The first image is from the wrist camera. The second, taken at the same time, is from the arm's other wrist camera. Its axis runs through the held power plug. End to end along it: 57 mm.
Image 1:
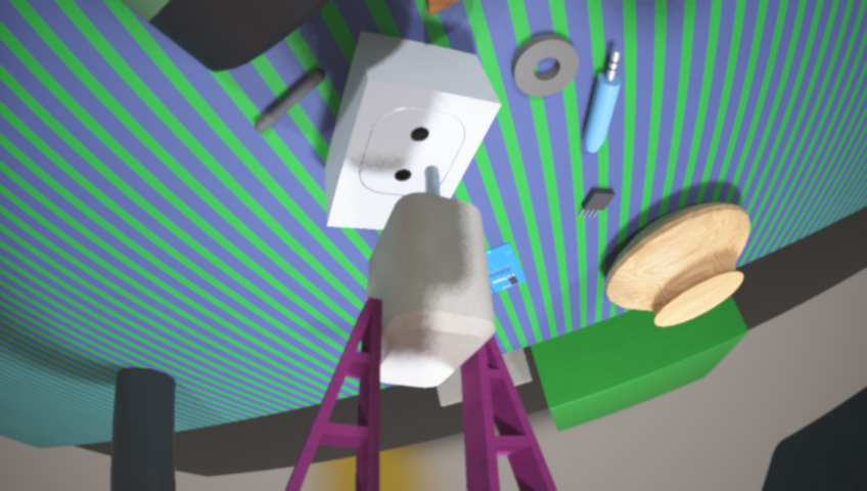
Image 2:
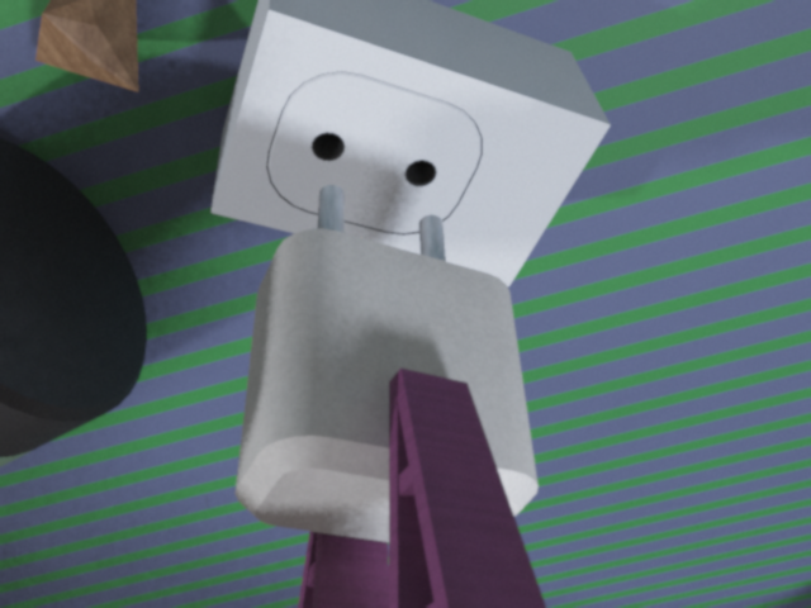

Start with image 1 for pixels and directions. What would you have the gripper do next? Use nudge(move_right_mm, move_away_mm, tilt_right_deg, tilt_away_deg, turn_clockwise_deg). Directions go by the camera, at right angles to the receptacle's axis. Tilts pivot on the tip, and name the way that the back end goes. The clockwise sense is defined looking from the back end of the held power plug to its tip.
nudge(-0.5, -0.3, 8, 4, -2)
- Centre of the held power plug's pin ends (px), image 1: (420, 190)
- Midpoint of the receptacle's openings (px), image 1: (411, 155)
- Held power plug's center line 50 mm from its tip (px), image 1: (423, 335)
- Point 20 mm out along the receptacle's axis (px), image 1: (421, 199)
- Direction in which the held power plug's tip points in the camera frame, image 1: [-0.03, -0.79, 0.62]
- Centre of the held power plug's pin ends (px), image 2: (382, 206)
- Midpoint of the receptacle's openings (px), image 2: (375, 160)
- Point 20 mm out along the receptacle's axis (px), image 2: (382, 223)
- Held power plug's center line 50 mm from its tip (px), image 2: (387, 464)
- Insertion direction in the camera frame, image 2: [-0.09, -0.68, 0.73]
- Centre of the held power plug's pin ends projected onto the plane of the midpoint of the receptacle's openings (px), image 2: (376, 157)
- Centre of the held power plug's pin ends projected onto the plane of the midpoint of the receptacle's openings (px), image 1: (412, 155)
